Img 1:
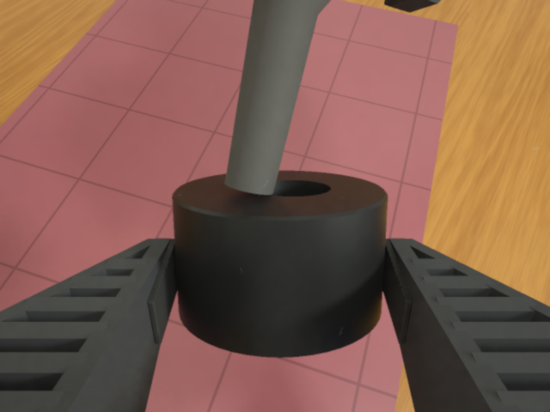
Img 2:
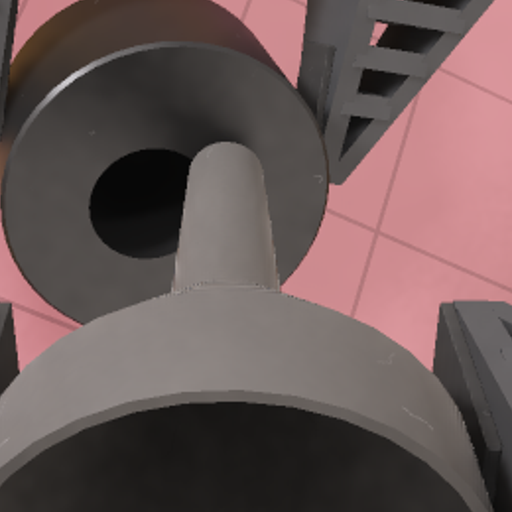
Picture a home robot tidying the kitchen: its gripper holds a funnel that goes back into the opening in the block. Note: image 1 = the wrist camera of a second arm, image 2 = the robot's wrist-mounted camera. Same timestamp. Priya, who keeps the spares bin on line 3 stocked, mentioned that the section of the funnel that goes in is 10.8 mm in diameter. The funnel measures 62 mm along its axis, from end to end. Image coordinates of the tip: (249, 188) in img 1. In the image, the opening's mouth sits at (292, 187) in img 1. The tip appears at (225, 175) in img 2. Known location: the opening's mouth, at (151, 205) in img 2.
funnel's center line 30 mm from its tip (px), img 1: (285, 12)
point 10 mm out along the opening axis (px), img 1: (292, 134)
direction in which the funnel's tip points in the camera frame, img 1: [-0.21, 0.96, 0.17]
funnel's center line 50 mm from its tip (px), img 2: (226, 478)
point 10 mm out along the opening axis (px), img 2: (165, 246)
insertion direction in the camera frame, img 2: [-0.22, -0.45, 0.87]
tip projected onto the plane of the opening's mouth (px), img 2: (223, 171)
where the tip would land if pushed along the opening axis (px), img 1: (249, 194)
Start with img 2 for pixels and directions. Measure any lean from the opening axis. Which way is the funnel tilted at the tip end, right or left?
Right
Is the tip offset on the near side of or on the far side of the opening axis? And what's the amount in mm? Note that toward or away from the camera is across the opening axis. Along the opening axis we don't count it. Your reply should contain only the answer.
0 mm
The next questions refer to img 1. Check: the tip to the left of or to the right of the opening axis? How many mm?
left, 8 mm
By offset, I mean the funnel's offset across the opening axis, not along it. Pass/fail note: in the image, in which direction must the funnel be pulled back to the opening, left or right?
Right
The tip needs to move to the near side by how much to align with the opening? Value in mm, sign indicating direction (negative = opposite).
-5
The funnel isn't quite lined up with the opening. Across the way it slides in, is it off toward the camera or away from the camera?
toward
